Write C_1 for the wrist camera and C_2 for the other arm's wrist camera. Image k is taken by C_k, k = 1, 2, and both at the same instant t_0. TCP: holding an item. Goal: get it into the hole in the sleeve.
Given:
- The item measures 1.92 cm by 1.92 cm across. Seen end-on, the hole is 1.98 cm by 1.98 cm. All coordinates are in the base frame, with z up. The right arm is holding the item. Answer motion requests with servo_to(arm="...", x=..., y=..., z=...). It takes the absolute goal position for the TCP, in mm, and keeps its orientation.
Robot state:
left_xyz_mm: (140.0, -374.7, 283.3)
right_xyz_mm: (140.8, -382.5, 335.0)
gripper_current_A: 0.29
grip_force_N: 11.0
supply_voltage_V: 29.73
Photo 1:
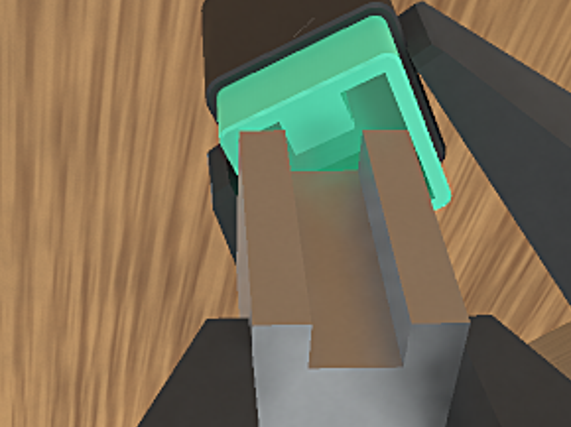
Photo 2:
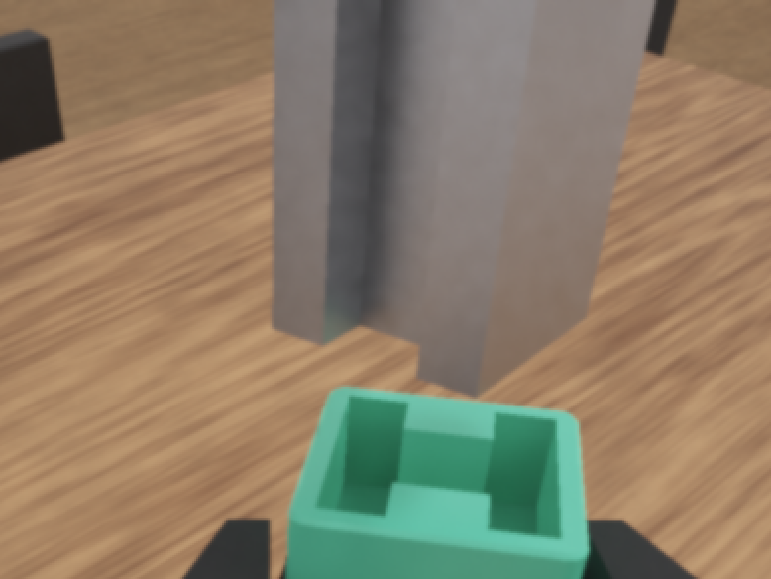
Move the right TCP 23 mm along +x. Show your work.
Now at (140.8, -382.5, 335.0)
Move by (23.0, 0.0, 0.0)
x: 140.8 + 23.0 = 163.8
y: -382.5 + 0.0 = -382.5
z: 335.0 + 0.0 = 335.0
=> servo_to(arm="right", x=163.8, y=-382.5, z=335.0)
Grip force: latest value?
11.0 N
